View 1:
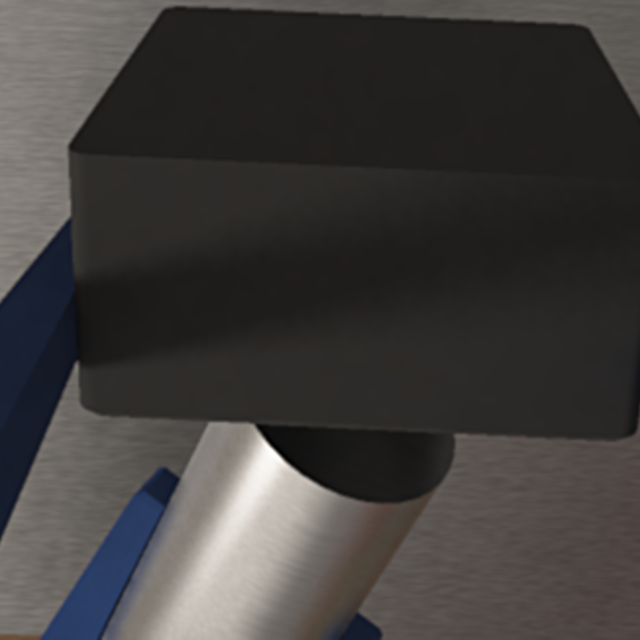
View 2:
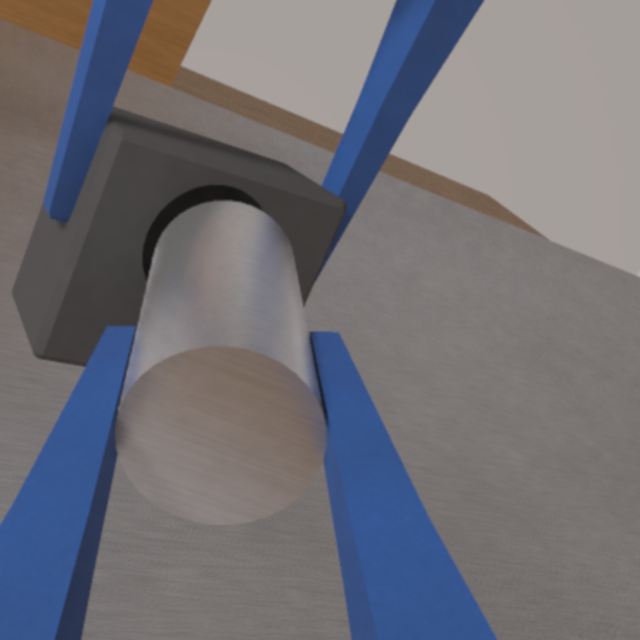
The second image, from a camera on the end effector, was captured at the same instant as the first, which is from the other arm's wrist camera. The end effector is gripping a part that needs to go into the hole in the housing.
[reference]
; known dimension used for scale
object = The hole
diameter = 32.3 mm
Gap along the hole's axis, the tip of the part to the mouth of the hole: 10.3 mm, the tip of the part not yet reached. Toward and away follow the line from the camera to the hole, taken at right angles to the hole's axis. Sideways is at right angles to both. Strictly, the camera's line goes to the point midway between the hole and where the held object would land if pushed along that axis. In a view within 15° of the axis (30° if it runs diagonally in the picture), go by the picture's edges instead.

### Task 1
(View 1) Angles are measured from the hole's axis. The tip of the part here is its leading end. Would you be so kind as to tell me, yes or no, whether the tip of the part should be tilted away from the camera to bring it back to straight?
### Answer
Yes
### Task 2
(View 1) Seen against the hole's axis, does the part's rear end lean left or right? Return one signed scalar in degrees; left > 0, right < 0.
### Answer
21
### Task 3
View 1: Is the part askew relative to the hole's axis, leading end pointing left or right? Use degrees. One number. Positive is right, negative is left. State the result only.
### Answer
21
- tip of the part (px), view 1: (349, 402)
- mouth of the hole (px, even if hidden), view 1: (354, 337)
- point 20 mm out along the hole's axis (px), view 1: (349, 463)
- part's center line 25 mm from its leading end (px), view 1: (282, 521)
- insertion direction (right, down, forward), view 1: [0.04, -0.95, -0.31]
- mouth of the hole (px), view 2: (208, 250)
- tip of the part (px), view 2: (223, 267)
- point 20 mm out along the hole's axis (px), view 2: (242, 285)
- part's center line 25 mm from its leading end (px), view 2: (222, 320)
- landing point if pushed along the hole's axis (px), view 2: (206, 250)
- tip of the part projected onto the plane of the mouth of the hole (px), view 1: (352, 336)
